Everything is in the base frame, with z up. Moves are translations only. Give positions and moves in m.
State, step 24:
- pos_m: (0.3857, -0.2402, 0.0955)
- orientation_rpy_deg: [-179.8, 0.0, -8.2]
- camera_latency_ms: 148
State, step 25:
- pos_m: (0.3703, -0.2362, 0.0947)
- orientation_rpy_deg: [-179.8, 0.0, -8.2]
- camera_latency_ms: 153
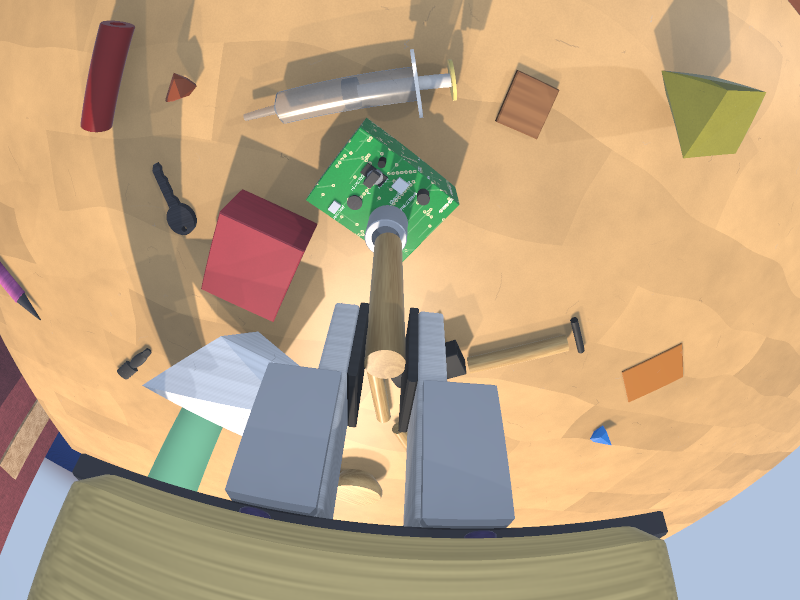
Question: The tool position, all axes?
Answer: (0.3703, -0.2362, 0.0947)

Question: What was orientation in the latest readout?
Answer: [-179.8, 0.0, -8.2]
